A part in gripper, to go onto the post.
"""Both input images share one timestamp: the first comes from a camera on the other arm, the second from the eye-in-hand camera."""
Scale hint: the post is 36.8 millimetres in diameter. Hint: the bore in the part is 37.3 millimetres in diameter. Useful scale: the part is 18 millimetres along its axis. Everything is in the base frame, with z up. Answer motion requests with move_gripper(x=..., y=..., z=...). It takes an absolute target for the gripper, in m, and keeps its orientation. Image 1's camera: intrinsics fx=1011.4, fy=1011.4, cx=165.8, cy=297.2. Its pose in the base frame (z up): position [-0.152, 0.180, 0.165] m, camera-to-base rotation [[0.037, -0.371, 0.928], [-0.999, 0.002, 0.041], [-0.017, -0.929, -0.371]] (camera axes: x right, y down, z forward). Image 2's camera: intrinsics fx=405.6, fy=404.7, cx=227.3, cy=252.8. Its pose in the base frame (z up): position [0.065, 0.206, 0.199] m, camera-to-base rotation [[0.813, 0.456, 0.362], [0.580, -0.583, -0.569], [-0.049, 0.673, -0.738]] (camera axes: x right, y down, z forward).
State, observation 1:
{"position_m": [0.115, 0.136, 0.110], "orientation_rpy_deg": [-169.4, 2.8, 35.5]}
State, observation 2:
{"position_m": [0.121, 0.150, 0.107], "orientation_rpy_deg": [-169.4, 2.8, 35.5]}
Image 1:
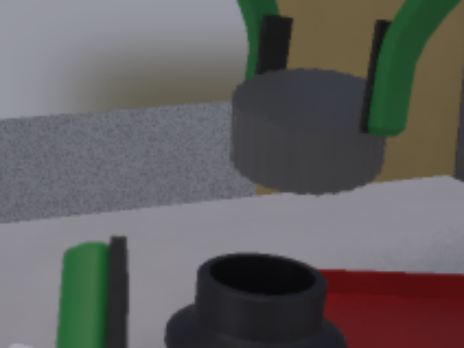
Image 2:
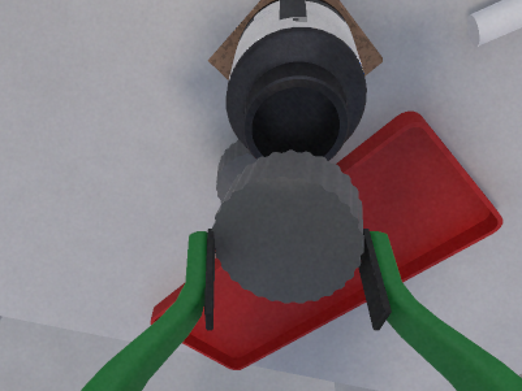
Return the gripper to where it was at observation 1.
move_gripper(x=0.115, y=0.136, z=0.110)
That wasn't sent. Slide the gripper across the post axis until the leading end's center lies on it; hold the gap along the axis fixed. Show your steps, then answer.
Now at [0.121, 0.150, 0.107]
Move by [-0.006, 0.009, 0.001]
x: 0.121 - 0.006 = 0.115
y: 0.150 + 0.009 = 0.159
z: 0.107 + 0.001 = 0.108
Final answer: move_gripper(x=0.115, y=0.159, z=0.108)
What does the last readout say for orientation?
[-169.4, 2.8, 35.5]
